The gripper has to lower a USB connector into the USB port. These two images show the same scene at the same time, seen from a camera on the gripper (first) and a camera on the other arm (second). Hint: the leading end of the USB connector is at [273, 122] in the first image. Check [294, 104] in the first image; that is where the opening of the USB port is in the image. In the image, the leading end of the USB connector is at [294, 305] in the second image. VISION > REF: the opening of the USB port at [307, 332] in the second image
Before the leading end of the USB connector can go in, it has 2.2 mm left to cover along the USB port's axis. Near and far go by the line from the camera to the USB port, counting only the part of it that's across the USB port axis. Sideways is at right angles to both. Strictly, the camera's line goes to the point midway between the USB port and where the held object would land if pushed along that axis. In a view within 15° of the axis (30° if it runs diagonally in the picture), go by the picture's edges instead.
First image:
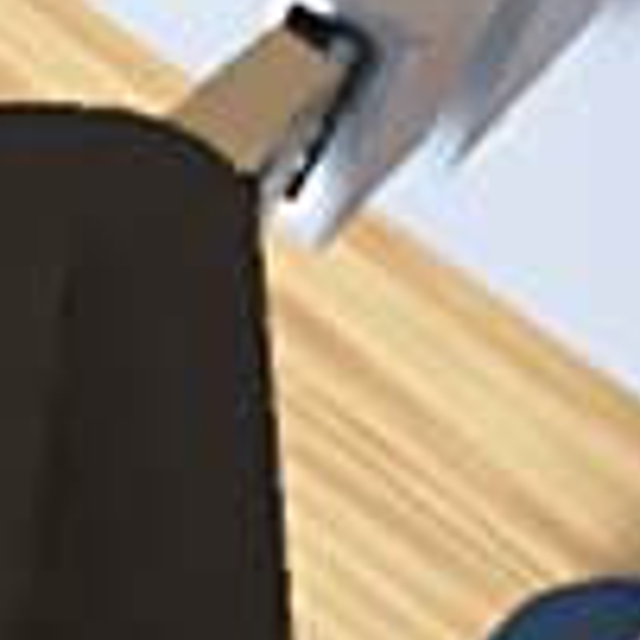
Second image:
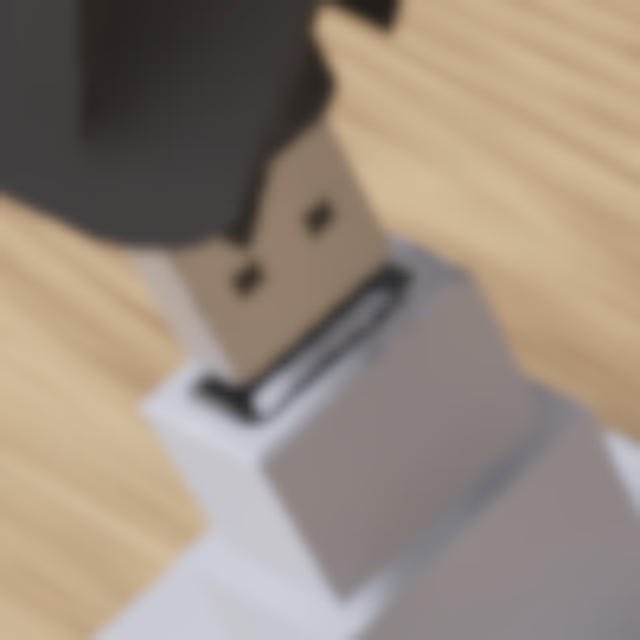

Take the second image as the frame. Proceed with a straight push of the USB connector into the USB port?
Yes. It's lined up and straight, so guide it straight in.
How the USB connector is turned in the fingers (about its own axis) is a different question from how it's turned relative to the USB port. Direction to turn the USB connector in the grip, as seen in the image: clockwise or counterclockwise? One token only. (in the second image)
counterclockwise
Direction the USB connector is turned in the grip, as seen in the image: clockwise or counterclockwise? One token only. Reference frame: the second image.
clockwise
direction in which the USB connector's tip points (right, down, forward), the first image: [0.52, -0.46, 0.73]
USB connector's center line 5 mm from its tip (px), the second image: [260, 242]
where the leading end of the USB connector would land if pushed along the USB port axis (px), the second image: [308, 331]
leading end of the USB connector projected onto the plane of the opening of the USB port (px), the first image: [294, 102]
